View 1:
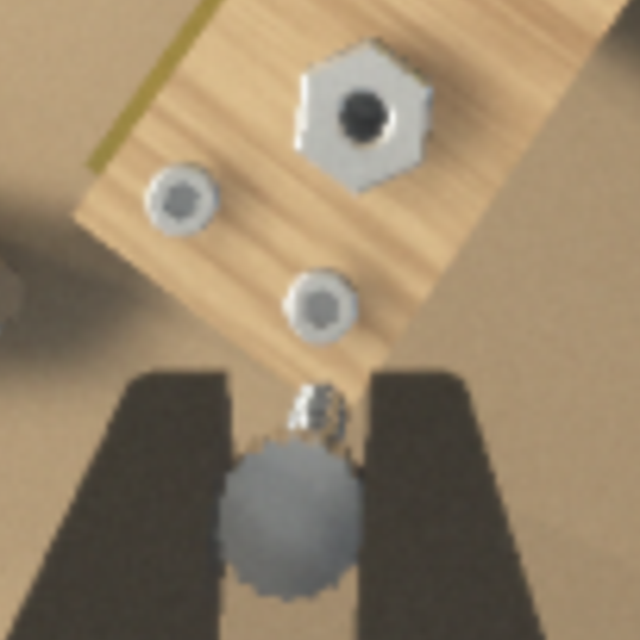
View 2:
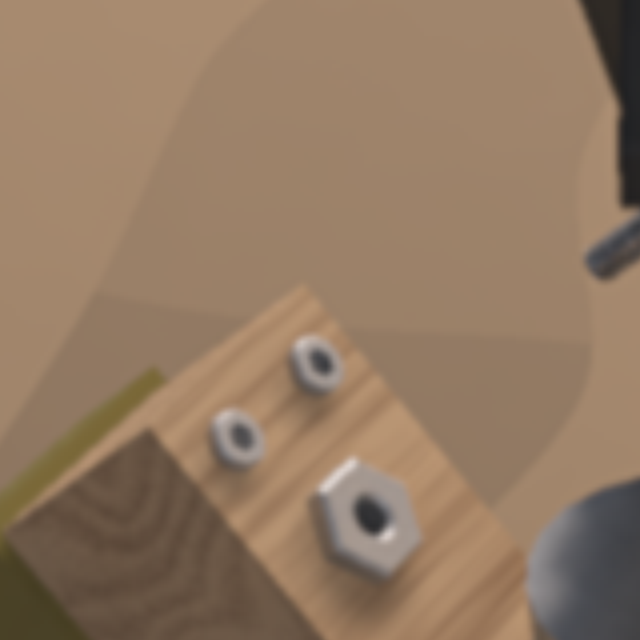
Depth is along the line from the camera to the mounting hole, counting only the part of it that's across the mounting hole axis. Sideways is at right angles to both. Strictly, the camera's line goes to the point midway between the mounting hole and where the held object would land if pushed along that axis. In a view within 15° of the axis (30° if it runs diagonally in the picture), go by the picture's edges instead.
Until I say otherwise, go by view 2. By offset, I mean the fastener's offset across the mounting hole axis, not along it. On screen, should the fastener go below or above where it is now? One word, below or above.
below
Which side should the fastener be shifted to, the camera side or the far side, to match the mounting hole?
The far side, 5.7 mm.
